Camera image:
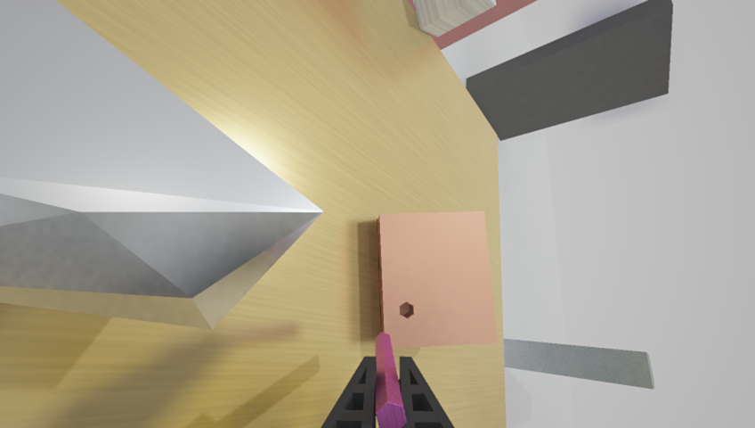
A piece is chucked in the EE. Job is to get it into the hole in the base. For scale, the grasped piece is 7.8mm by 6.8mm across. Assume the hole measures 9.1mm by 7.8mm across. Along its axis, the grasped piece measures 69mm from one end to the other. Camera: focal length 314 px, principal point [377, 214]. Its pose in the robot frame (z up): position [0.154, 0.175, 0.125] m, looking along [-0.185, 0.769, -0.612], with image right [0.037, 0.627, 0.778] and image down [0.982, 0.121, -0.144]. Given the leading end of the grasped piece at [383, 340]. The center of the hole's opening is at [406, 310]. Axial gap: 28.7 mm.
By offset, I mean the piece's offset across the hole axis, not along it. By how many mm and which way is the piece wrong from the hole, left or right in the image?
15.4 mm left

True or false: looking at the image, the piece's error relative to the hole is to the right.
False

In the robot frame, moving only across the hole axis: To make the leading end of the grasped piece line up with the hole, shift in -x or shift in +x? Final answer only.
-x
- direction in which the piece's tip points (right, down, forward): [-0.01, 0.13, 0.99]

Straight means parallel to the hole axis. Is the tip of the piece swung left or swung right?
It's swung right.

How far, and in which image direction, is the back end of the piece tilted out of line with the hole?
3° to the left

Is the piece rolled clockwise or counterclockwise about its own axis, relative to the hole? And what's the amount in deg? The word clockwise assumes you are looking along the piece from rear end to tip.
counterclockwise, 11°

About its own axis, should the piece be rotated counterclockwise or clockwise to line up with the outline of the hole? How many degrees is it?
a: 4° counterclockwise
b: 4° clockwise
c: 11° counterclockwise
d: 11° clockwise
d

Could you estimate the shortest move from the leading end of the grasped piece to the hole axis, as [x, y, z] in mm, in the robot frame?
[-9.5, 10.6, 11.6]
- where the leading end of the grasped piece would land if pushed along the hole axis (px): [379, 329]

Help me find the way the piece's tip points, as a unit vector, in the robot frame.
[-0.06, 0.77, -0.63]
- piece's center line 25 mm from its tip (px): [385, 358]

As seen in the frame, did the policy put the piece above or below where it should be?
Below
